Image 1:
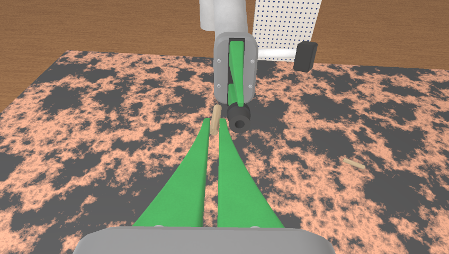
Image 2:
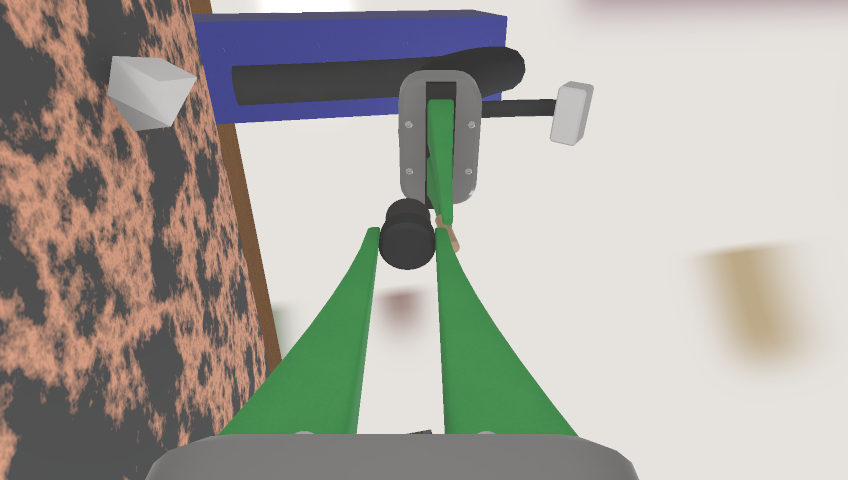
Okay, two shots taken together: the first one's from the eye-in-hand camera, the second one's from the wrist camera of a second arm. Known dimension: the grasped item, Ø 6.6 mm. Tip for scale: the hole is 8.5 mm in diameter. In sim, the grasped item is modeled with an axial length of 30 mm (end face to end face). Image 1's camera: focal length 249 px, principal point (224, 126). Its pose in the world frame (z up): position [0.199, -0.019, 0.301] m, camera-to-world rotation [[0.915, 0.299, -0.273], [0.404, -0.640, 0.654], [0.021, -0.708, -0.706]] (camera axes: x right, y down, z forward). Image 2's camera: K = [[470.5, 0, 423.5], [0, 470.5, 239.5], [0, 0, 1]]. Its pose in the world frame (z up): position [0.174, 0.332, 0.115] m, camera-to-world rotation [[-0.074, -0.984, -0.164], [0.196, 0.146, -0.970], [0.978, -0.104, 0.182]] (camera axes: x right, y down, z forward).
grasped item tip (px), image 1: (217, 107)
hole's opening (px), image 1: (239, 124)
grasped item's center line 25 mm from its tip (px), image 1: (214, 127)
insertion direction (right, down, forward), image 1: [-0.01, -0.55, 0.84]
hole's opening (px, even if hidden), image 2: (408, 218)
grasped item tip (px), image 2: (452, 247)
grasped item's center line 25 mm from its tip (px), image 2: (443, 224)
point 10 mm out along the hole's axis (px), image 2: (408, 206)
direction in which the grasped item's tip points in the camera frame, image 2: [0.15, 0.47, -0.87]
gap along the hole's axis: 6.5 mm
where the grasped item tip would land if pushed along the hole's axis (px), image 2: (453, 255)
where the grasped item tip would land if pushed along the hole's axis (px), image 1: (217, 103)

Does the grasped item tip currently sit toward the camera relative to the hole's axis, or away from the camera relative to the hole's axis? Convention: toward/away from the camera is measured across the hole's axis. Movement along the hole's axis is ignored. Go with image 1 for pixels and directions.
toward

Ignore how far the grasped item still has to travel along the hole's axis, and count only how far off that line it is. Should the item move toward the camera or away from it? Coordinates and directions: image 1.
away

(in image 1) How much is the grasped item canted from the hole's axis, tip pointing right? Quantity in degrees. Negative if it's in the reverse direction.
5

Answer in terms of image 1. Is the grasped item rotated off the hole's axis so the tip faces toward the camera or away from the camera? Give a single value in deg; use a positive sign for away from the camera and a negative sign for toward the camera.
-7

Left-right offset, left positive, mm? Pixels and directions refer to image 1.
18.2 mm

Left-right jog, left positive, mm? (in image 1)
-18.2 mm

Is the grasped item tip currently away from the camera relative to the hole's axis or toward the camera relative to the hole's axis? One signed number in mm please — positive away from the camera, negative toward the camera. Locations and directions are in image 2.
20.7

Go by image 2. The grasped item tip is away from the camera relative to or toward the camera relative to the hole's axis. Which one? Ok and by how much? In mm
away, 20.7 mm
